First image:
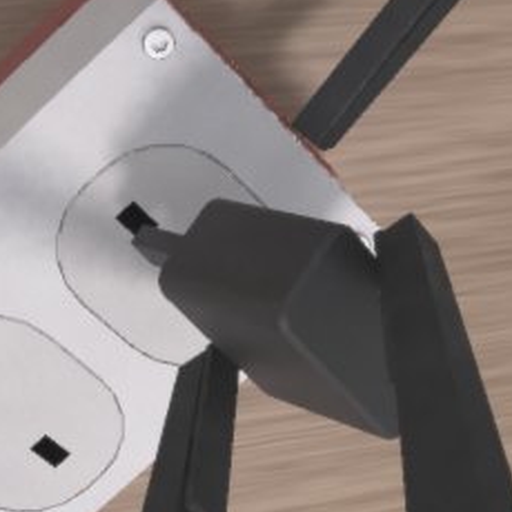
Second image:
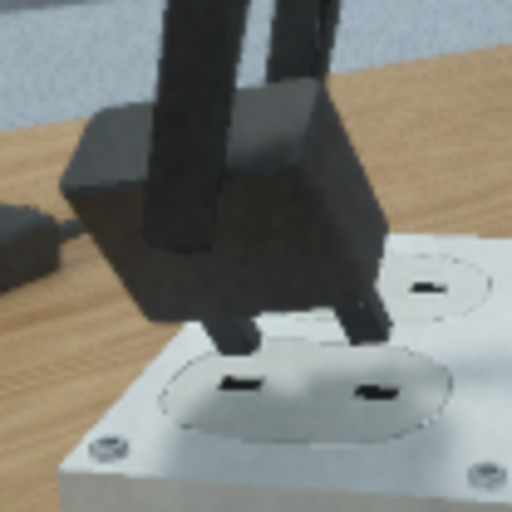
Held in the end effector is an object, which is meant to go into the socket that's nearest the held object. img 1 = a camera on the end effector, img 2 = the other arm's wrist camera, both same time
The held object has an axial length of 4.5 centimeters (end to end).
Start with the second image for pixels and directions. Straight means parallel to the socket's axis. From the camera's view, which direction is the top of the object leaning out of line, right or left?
Left

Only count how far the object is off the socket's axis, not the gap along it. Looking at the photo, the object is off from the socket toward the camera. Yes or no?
No

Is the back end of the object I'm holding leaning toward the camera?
Yes.

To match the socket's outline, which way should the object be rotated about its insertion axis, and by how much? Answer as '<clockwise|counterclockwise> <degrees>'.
counterclockwise 1.8

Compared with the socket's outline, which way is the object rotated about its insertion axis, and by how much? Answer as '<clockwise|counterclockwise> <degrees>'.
clockwise 1.8
